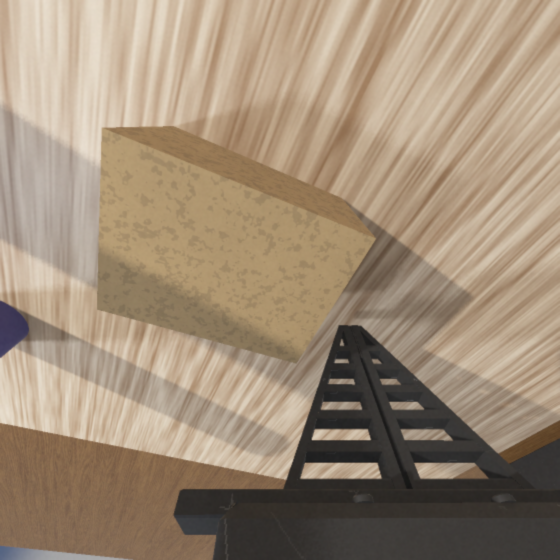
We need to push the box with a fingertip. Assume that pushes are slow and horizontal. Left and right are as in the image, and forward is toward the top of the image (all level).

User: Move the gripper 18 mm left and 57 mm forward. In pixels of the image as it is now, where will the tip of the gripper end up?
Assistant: [324, 224]

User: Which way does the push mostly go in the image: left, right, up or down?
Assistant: up

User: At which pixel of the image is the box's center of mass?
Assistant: [235, 246]

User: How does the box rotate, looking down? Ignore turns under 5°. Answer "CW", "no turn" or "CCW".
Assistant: CCW
